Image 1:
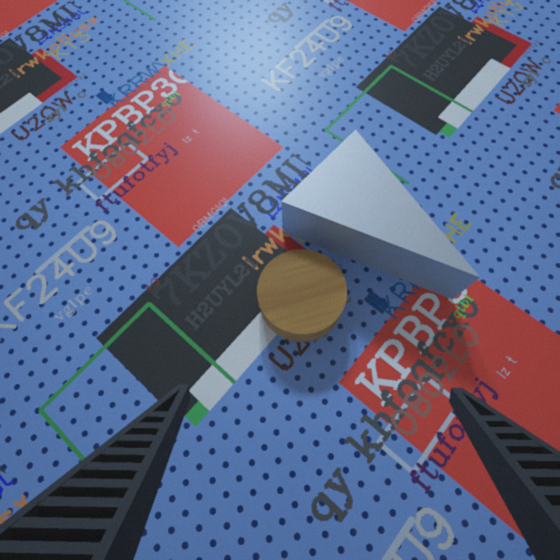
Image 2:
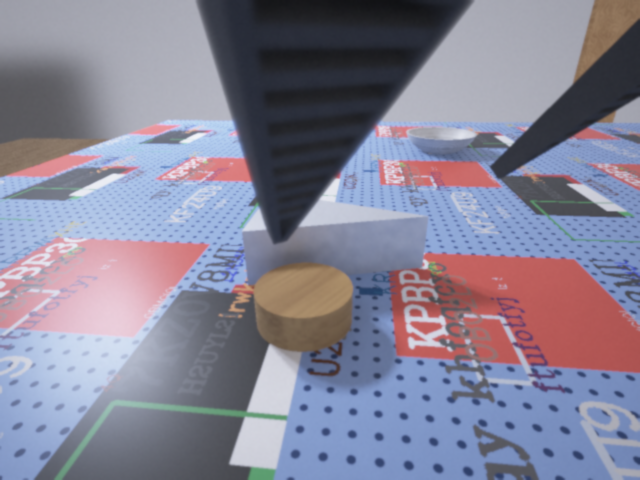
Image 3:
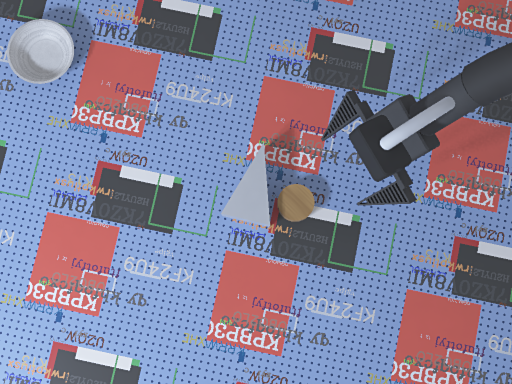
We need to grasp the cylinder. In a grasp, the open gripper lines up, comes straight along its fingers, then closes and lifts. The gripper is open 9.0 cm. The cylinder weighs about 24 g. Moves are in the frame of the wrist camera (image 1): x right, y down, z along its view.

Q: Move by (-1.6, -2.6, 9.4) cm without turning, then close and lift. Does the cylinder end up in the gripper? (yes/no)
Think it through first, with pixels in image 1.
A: Open fingertips: (199, 302) and (352, 303)
Their height above the table: 0.8 cm
Way in: clear.
The fingers overlap it by 1.8 cm from their tips.
Width at the pads: 4.9 cm
Once gripped, the pads press on it about 10° from head-on.
Weight: about 24 g
Center of mass: (301, 295)
The pads can hold that.
Answer: yes

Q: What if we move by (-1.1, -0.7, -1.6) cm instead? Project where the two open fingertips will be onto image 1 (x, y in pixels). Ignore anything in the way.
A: (143, 383) and (438, 386)

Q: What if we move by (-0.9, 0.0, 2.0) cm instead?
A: (177, 377) and (404, 379)

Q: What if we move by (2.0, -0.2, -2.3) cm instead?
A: (239, 405) and (553, 409)
